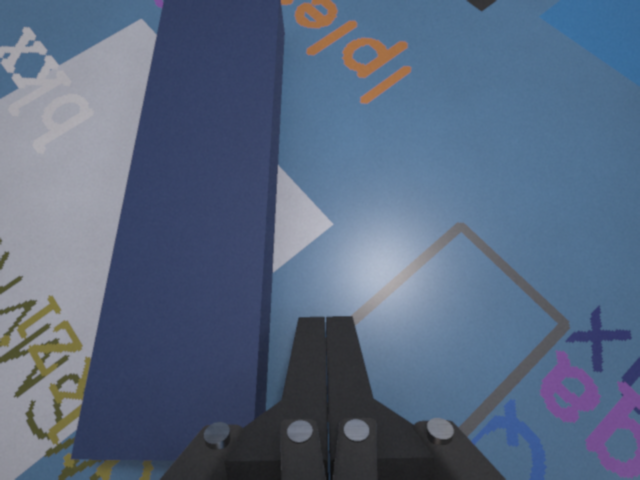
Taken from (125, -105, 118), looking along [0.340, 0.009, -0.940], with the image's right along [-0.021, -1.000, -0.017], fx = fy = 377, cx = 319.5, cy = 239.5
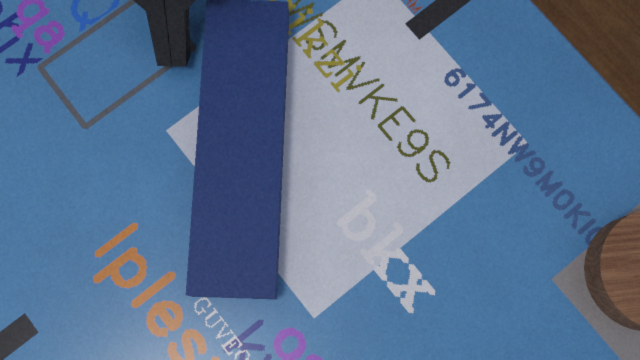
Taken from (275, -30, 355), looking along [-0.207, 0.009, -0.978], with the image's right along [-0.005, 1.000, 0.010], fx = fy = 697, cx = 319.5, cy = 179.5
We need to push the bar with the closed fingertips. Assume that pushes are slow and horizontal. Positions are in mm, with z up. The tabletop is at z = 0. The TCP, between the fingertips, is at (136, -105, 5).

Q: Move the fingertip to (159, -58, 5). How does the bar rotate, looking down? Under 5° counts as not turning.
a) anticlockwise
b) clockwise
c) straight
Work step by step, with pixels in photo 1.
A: The push goes from (325, 335) to (173, 266).
In photo 1, it goes mostly left.
The center of mass is at (207, 186). Projected to the push's height, it's at (210, 191).
The push's line passes below the center of mass.
Pushing left, below the center of mass, turns it clockwise.
Answer: b

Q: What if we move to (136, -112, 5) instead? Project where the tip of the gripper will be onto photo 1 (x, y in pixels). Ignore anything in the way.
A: (350, 334)
